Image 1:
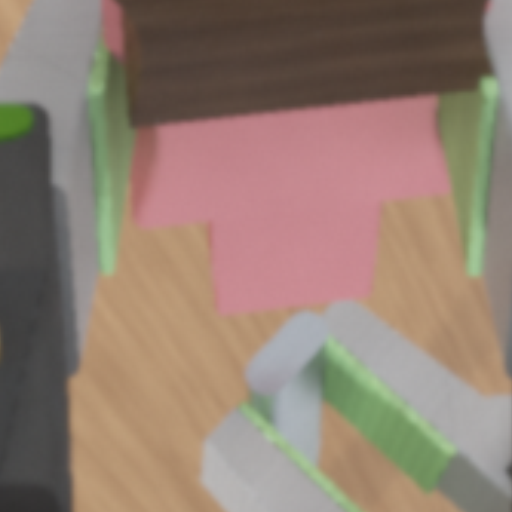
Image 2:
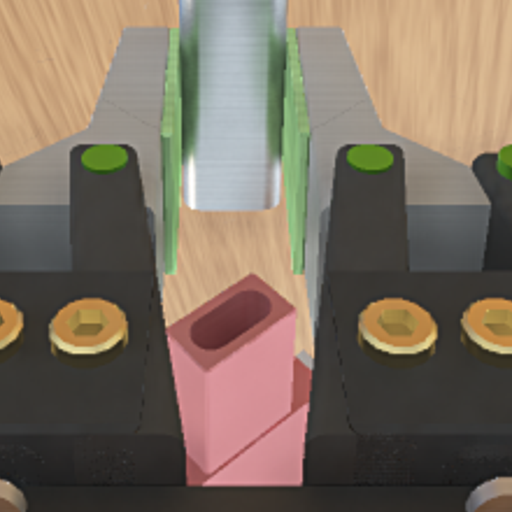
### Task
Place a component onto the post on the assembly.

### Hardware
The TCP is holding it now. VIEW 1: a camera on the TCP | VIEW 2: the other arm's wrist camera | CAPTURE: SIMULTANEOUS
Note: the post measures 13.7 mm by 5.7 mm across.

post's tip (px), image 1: [287, 352]
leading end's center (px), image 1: [288, 266]
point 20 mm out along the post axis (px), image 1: [288, 284]
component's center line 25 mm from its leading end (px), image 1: [290, 157]
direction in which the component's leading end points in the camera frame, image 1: [0.00, 0.66, 0.75]
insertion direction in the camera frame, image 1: [0.00, 0.66, 0.75]
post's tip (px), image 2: [231, 196]
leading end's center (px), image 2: [231, 319]
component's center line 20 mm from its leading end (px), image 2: [230, 404]
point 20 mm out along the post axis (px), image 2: [230, 297]
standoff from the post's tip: 24.7 mm
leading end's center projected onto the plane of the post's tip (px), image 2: [232, 196]
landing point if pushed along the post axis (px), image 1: [286, 352]
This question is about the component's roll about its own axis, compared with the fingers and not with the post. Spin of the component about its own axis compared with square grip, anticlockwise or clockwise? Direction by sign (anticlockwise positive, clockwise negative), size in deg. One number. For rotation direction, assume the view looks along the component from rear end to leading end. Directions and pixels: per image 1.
+8
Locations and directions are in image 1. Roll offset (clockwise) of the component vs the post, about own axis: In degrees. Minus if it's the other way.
+41
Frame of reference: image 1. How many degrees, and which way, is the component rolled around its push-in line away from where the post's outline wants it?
41° clockwise.
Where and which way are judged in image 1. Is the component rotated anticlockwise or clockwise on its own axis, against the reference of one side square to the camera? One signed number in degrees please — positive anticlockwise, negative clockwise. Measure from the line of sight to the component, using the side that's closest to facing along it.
+9
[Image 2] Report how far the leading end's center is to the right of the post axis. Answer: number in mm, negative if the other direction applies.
0.0
